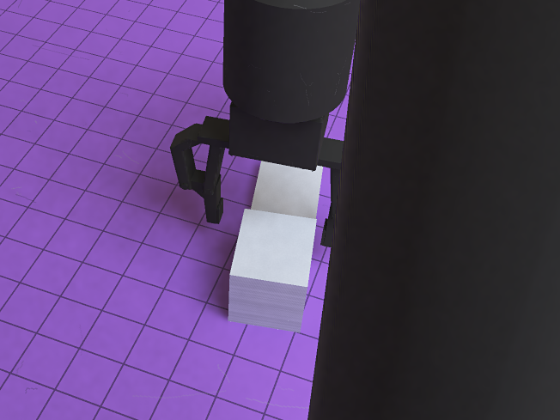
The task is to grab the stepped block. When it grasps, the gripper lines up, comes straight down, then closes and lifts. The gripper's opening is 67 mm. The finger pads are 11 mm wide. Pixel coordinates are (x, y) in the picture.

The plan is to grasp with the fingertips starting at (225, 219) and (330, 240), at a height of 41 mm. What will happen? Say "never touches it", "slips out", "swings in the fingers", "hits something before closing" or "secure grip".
secure grip
